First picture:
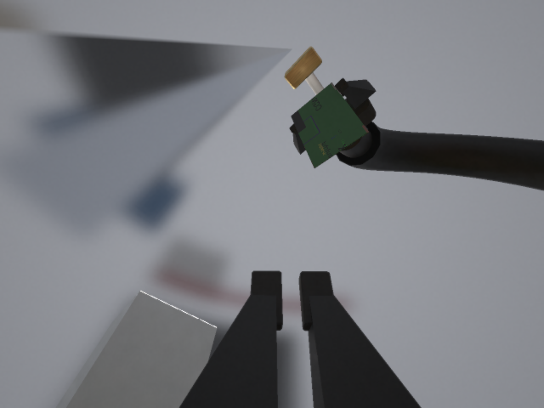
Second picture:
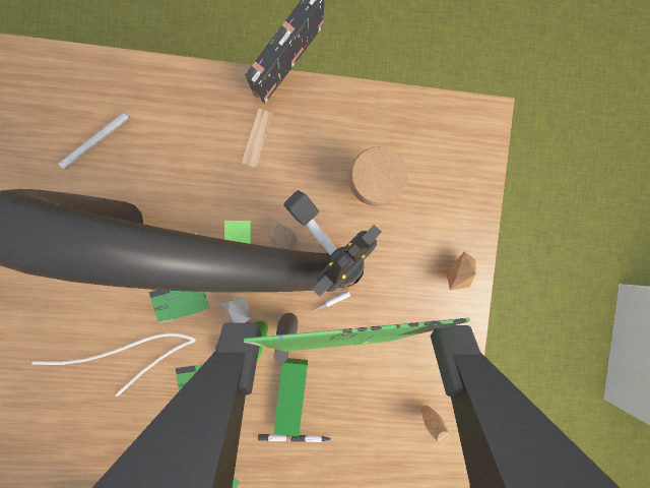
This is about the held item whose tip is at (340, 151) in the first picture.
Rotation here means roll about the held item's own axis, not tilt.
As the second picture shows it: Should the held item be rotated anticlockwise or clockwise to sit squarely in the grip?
clockwise
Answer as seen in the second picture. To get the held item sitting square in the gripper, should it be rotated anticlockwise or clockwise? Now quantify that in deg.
clockwise, 6 degrees
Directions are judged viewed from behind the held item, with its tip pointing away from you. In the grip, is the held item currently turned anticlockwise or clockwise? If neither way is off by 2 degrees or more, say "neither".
anticlockwise
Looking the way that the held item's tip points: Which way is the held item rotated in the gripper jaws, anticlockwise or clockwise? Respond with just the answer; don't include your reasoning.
anticlockwise
